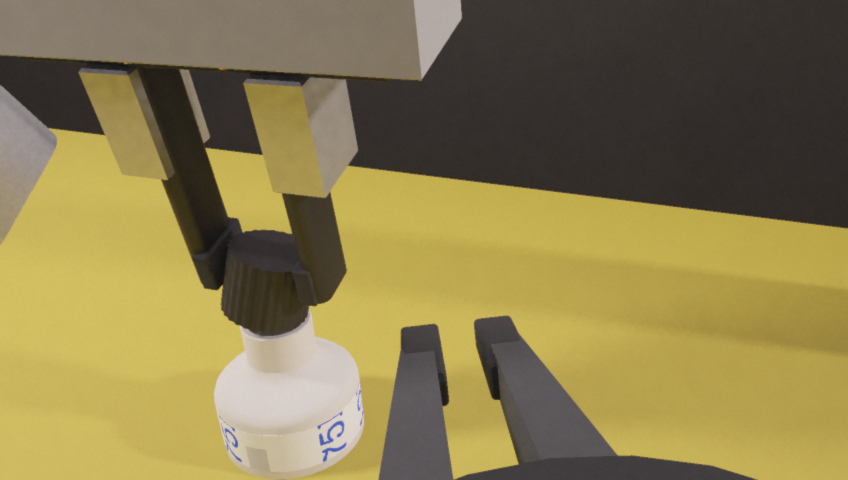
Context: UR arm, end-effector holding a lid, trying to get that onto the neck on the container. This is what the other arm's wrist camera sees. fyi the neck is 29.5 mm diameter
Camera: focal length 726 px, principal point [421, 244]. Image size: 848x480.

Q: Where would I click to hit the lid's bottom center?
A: [264, 308]
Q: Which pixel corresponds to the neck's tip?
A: [275, 319]
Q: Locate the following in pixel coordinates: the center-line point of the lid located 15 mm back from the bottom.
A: [269, 276]
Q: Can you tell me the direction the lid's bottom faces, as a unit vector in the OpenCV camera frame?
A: [-0.21, 0.88, 0.42]
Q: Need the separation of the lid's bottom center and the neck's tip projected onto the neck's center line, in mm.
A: 5
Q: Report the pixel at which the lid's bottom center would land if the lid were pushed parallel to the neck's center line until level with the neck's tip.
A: [266, 318]
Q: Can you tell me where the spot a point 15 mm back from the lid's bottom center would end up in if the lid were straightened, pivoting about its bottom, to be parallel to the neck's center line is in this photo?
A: [259, 276]
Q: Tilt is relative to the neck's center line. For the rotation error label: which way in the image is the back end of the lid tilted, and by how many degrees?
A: Right, 16°
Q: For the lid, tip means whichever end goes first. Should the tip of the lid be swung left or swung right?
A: It should be swung right.
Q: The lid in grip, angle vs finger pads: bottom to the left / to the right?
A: left
